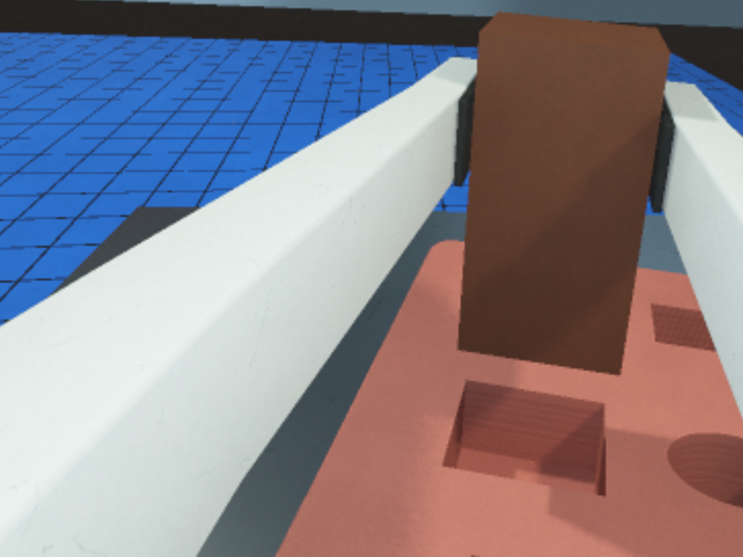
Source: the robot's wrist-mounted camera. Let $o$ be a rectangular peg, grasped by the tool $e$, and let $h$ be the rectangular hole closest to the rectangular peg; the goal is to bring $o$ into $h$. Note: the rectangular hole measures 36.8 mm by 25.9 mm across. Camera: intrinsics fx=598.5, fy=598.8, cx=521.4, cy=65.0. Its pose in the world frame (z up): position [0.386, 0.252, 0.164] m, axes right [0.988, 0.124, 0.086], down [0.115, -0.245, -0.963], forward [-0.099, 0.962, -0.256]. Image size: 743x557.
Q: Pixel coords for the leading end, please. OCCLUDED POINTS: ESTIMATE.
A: [542, 325]
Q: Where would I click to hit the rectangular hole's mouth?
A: [529, 432]
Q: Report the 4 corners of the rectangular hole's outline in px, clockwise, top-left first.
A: [466, 379], [604, 403], [606, 496], [441, 466]
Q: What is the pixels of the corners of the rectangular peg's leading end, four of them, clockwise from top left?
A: [477, 283], [616, 304], [620, 376], [457, 350]
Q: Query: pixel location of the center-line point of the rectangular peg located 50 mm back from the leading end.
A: [565, 118]
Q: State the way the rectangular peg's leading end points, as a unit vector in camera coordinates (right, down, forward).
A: [-0.09, 0.96, 0.26]
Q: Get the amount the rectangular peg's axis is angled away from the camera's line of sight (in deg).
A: 52°
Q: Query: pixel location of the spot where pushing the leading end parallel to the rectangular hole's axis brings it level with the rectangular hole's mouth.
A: [530, 435]
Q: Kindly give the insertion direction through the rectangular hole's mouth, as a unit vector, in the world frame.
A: [0.00, 0.00, -1.00]
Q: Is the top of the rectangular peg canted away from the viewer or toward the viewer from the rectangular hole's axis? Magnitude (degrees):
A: 0°
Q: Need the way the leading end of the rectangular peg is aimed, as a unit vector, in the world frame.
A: [0.00, 0.00, -1.00]
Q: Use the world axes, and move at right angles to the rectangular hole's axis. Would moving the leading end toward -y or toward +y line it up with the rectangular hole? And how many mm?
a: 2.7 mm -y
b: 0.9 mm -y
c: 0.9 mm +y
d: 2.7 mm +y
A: c
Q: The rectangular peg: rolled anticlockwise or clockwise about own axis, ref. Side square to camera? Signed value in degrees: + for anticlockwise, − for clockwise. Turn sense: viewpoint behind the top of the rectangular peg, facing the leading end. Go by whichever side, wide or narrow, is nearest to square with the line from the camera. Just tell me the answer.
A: 0
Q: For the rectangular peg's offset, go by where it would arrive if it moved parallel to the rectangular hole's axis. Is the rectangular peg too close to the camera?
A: Yes.
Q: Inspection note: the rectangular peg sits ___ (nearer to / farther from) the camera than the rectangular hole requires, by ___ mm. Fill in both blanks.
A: Nearer to, 0.9 mm
